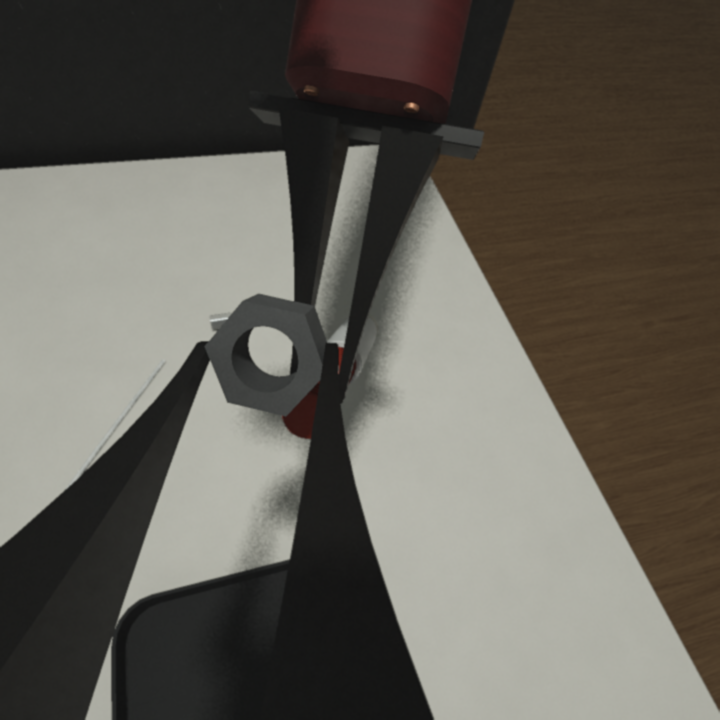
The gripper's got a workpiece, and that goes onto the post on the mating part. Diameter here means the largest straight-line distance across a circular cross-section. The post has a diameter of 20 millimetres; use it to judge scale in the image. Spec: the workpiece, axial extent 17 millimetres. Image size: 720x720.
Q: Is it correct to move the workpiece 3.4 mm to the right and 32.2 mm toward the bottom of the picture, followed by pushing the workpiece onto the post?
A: No. Tilt the workpiece's tail end 2° to the left, pivoting on its leading end. Then make that move, and slide it straight on.
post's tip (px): (305, 416)
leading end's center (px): (278, 346)
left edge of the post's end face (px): (282, 415)
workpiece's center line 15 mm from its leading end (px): (266, 358)
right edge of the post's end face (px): (328, 417)
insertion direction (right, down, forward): [0.13, -0.25, 0.96]
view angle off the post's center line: 25°
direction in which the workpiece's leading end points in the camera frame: [0.09, -0.25, 0.96]
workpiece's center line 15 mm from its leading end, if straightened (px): (264, 358)
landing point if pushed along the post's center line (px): (294, 334)
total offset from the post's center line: 32.4 mm
